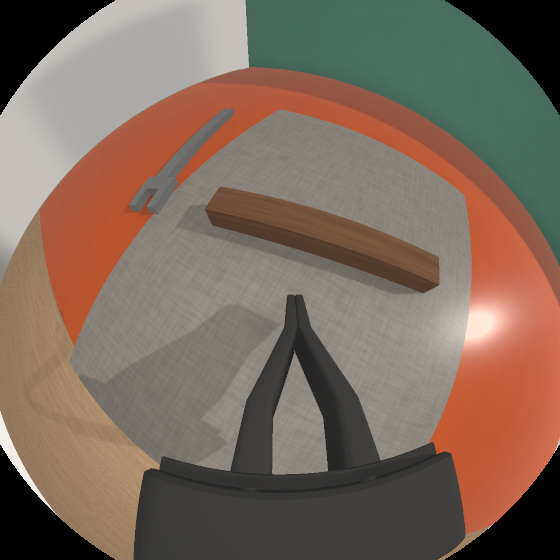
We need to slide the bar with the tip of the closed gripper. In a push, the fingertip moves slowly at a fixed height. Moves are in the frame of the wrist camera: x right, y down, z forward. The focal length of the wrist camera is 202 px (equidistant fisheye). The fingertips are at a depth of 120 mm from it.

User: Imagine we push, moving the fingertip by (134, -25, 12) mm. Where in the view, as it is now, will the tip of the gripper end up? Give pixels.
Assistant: (446, 271)

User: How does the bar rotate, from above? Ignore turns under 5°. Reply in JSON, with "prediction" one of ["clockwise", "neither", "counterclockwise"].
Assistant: {"prediction": "counterclockwise"}

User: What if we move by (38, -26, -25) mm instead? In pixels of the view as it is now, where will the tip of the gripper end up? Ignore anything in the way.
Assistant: (371, 264)

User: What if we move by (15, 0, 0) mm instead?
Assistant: (319, 309)
